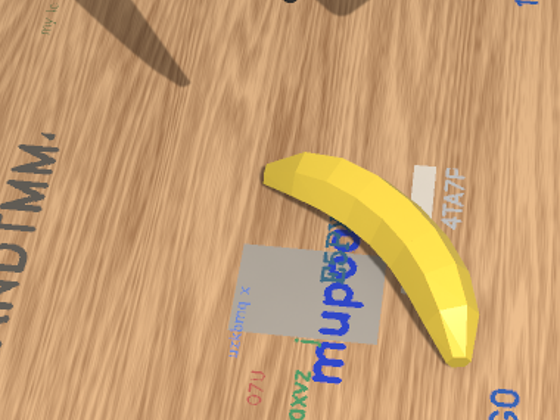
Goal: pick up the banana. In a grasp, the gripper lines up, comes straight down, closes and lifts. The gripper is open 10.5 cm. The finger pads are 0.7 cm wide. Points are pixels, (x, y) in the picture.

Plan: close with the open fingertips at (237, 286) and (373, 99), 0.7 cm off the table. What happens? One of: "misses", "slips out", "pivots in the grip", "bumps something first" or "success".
success
